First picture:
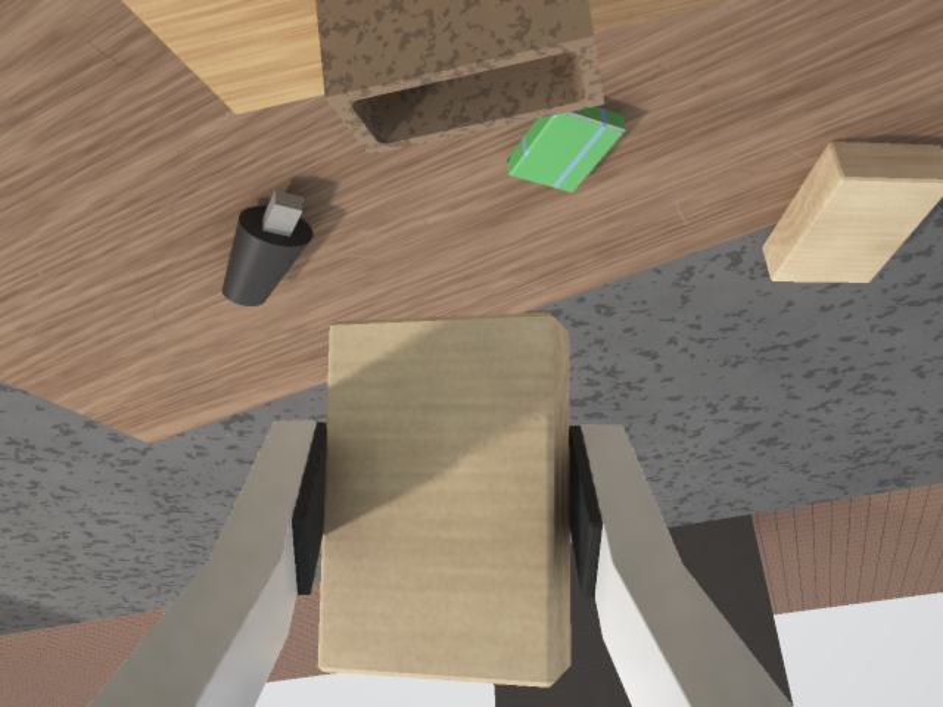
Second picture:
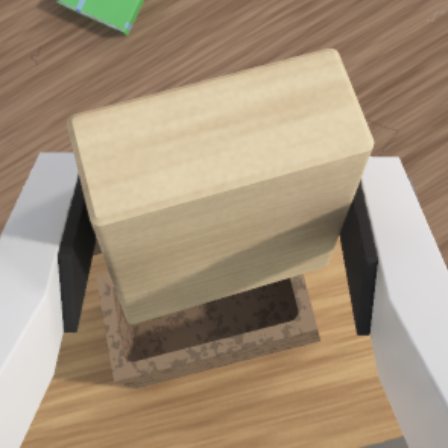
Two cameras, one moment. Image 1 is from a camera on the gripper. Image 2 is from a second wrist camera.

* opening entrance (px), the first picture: (471, 101)
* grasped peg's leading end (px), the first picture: (450, 324)
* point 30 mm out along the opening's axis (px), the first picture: (497, 293)
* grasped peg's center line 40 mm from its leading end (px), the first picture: (446, 616)
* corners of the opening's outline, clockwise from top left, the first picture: (348, 102), (577, 50), (586, 100), (379, 145)
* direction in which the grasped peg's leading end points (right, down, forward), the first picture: [0.01, -0.99, 0.15]
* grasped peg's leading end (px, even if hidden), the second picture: (218, 254)
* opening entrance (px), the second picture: (204, 301)
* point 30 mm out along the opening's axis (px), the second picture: (176, 271)
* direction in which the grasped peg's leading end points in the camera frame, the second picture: [-0.03, 0.45, 0.89]
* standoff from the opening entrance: 33.3 mm
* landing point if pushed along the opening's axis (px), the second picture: (241, 291)
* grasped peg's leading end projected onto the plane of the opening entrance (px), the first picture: (424, 111)

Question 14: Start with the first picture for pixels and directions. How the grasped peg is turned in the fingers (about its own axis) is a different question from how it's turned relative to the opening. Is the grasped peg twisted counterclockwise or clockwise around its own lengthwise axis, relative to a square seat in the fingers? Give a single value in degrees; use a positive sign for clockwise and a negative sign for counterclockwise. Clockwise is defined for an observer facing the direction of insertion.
-17

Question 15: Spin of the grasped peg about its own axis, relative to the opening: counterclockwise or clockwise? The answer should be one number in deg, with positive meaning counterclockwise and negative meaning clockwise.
4

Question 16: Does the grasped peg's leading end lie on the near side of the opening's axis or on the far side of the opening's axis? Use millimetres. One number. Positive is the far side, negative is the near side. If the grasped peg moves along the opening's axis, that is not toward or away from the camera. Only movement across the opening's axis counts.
1.3

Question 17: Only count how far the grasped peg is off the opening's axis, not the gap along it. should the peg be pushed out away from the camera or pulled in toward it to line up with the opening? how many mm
pulled in toward the camera, 1.3 mm

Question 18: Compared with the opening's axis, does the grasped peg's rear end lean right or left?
left

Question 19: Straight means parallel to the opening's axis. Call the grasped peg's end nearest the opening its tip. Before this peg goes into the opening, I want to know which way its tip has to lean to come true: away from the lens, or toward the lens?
Away from the lens

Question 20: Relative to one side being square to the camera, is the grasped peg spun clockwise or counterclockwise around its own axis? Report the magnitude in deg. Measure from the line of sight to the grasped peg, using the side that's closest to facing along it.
counterclockwise, 17°

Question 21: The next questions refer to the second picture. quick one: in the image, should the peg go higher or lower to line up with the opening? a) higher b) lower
b

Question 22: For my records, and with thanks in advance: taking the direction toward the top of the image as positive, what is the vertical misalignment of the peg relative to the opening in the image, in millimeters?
+1.7 mm

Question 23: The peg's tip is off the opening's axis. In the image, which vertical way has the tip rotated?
Down
